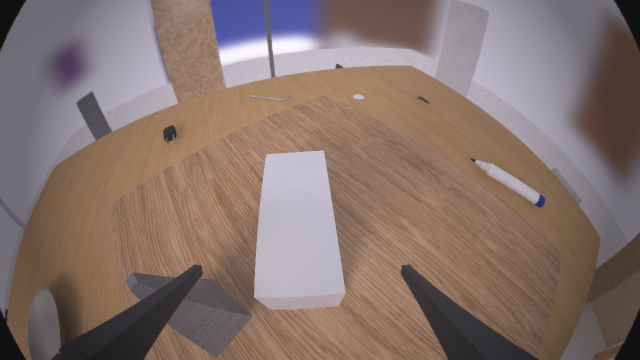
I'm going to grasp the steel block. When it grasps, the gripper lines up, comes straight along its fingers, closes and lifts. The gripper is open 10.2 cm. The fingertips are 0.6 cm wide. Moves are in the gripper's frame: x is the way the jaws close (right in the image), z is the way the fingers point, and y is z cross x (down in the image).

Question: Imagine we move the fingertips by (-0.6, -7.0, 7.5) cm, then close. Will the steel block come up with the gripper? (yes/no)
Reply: no
